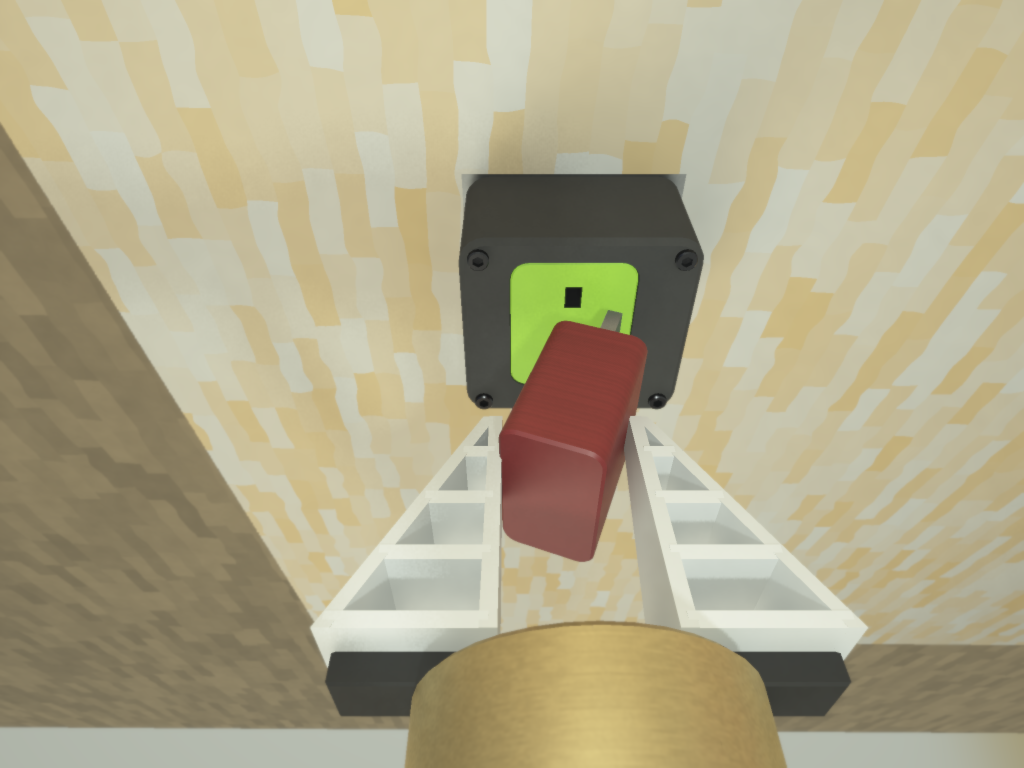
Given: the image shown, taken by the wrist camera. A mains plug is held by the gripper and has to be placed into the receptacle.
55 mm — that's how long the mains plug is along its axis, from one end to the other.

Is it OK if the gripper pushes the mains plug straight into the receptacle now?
Not yet. Tilt the mains plug's tail end 21° right, pivoting on its tip. Shift the mains plug 10.5 mm left and 2.7 mm toward the camera. Then guide it straight in.

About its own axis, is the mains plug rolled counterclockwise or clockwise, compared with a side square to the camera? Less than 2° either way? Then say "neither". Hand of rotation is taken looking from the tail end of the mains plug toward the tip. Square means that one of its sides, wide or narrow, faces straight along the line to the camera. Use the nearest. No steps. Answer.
counterclockwise

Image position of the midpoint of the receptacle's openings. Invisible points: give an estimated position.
[570, 328]

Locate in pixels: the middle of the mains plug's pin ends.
[610, 349]

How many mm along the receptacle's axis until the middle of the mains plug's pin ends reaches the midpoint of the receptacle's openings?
8.4 mm

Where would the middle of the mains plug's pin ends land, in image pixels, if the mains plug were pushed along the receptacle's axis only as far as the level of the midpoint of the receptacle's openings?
[607, 331]
